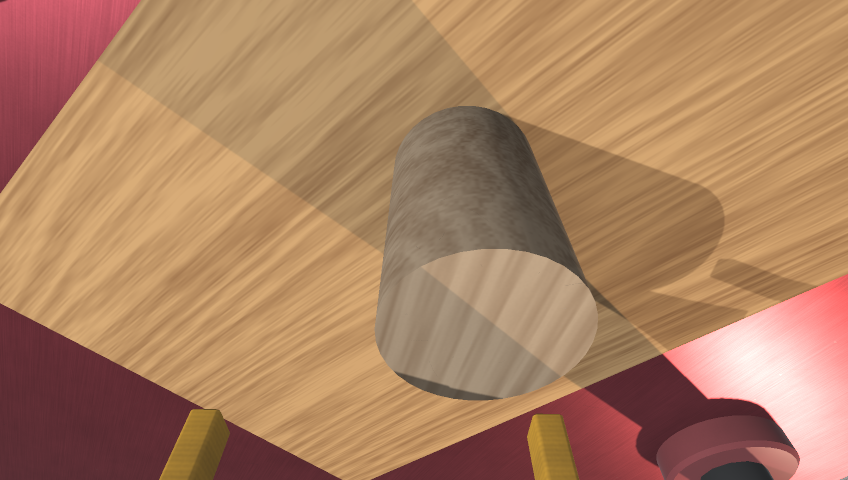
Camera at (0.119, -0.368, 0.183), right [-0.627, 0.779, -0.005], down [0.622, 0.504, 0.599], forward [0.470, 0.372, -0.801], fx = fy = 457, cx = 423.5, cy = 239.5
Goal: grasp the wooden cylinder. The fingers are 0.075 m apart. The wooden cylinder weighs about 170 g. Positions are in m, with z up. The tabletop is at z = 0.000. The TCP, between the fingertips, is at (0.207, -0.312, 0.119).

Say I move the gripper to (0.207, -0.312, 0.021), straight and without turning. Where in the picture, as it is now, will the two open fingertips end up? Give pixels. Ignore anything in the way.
(308, 206) and (487, 209)

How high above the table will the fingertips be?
0.021 m

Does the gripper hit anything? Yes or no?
Yes

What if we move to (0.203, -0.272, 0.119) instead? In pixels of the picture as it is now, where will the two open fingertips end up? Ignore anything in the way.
(369, 466) and (640, 469)

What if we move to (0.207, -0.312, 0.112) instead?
(236, 395) and (524, 399)

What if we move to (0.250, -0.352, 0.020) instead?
(176, 220) and (350, 223)

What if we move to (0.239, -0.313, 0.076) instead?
(226, 347) and (438, 350)

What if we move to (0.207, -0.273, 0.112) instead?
(360, 444) and (616, 447)

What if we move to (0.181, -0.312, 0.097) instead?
(299, 298) and (587, 302)

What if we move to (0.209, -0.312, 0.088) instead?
(259, 330) and (505, 333)
